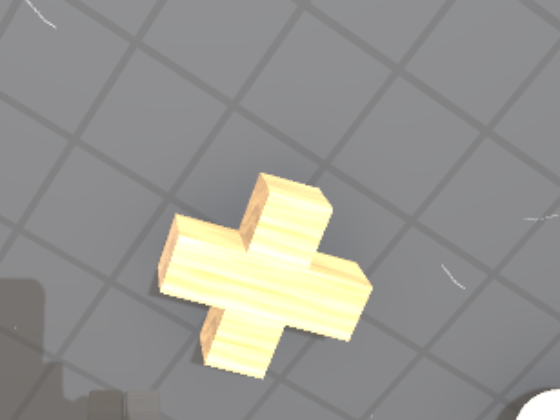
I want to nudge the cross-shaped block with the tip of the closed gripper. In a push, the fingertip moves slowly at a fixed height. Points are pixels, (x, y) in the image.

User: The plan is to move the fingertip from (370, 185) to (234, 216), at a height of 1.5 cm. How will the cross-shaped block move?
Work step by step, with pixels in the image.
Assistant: In the image, it goes mostly left.
The center of mass is at (261, 277).
The push's line passes above the center of mass.
Pushing left, above the center of mass, turns it counterclockwise.
Answer: It slides, and turns counterclockwise by about 45° (seen from above).
